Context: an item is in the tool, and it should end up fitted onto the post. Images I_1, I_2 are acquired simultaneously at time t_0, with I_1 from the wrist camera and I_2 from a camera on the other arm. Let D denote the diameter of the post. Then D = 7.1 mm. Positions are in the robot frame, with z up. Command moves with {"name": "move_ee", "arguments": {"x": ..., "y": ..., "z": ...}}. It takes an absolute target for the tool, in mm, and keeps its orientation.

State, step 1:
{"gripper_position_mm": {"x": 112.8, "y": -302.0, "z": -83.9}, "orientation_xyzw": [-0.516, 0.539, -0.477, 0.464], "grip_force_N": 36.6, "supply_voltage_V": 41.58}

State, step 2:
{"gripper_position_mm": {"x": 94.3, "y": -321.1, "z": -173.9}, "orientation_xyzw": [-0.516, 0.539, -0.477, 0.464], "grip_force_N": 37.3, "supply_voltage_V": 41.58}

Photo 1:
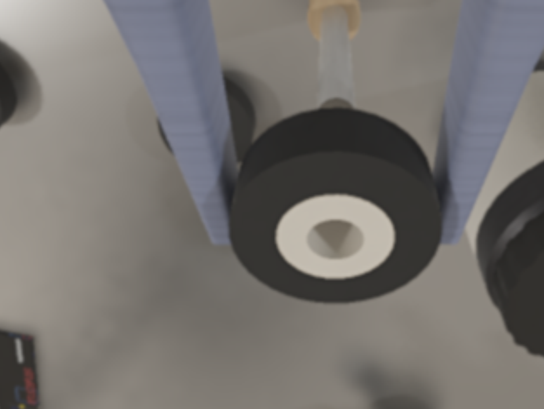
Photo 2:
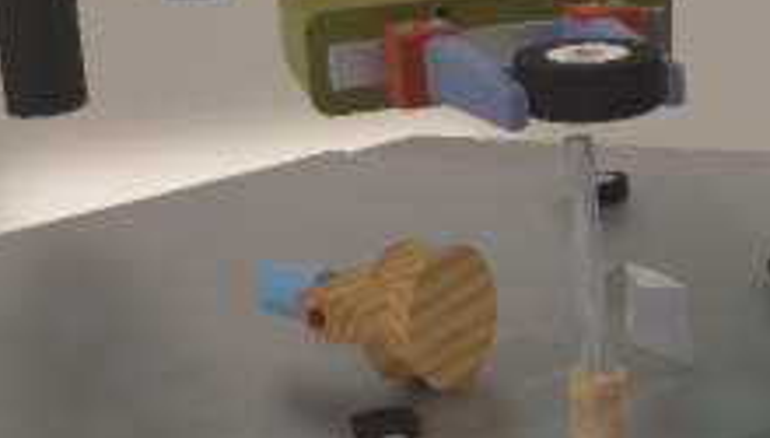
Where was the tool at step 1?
{"x": 112.8, "y": -302.0, "z": -83.9}
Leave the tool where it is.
{"name": "move_ee", "arguments": {"x": 94.3, "y": -321.1, "z": -173.9}}
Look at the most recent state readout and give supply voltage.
41.58 V
